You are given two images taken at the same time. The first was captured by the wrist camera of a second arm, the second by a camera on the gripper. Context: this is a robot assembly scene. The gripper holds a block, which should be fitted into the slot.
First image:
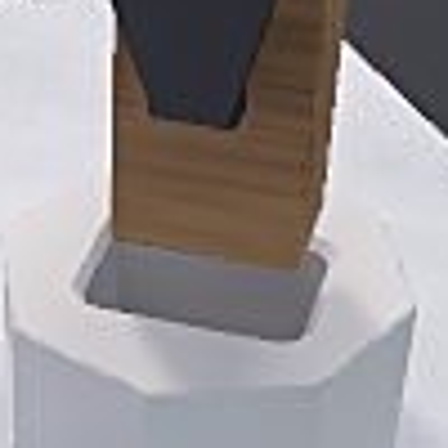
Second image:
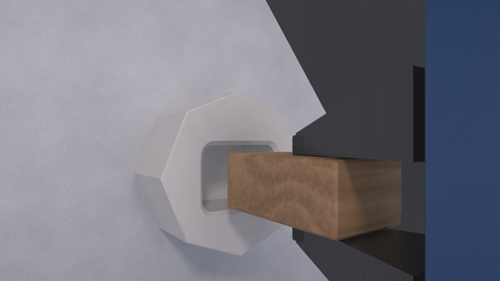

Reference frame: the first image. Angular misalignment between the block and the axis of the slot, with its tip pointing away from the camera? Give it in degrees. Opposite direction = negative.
0
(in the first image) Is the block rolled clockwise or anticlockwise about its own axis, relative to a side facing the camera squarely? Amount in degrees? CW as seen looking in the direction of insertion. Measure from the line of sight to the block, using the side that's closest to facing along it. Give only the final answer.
clockwise, 12°
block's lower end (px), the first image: [217, 222]
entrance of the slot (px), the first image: [207, 270]
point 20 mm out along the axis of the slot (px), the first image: [213, 178]
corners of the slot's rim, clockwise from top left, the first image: [123, 207], [334, 245], [300, 340], [76, 296]
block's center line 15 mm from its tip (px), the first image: [222, 151]
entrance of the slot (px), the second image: [243, 176]
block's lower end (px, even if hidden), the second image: [258, 178]
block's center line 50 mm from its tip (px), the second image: [349, 192]
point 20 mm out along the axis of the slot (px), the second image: [270, 180]
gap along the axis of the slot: 11 mm
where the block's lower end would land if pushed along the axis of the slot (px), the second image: [245, 175]
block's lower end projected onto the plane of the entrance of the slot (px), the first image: [214, 270]
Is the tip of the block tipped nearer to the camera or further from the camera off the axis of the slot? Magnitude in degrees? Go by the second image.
0°
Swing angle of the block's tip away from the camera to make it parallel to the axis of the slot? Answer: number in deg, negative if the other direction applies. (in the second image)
0
